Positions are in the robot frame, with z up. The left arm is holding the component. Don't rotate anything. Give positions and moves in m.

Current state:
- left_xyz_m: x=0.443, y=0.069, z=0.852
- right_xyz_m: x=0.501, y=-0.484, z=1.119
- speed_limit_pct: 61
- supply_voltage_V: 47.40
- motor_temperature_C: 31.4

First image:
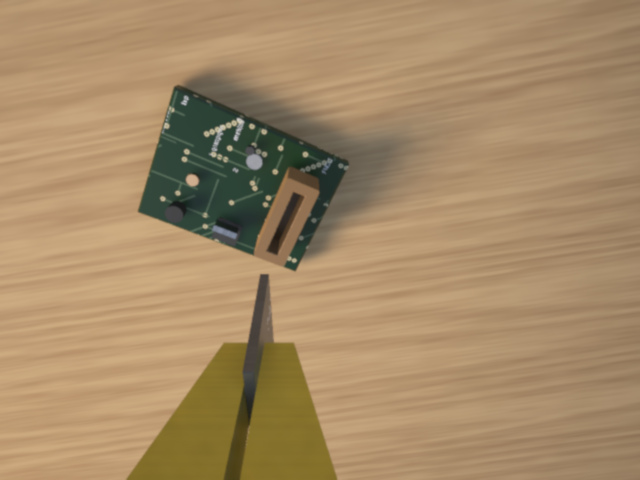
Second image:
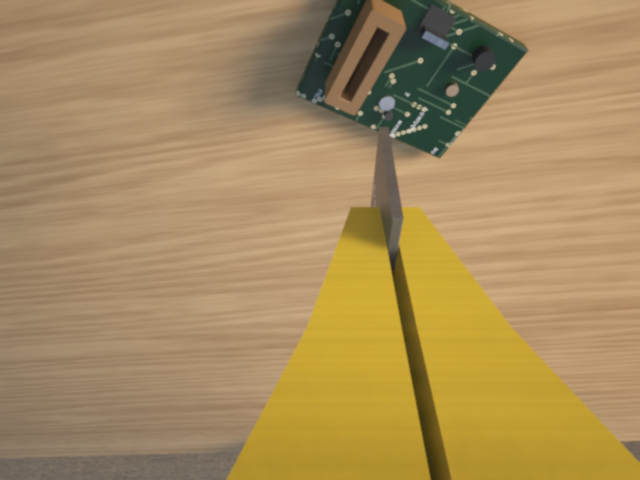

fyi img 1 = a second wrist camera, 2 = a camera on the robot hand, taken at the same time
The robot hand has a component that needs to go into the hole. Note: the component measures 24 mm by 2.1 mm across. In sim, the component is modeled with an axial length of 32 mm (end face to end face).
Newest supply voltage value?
47.40 V
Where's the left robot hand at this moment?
x=0.443, y=0.069, z=0.852
